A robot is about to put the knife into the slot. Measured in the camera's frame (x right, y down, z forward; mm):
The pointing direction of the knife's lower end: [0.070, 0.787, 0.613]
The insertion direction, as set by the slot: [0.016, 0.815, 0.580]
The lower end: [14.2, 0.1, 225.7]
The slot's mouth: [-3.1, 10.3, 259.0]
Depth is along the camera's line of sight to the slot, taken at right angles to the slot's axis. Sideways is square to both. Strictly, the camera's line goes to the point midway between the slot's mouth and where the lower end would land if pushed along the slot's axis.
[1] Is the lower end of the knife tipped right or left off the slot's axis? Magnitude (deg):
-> Right, 3 degrees
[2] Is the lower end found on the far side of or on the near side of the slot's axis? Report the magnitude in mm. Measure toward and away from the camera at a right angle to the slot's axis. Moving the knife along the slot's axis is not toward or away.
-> Near side, 20.9 mm
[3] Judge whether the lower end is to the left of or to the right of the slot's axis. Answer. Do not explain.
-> Right
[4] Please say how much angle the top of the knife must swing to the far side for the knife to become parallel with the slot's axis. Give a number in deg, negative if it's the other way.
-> 3
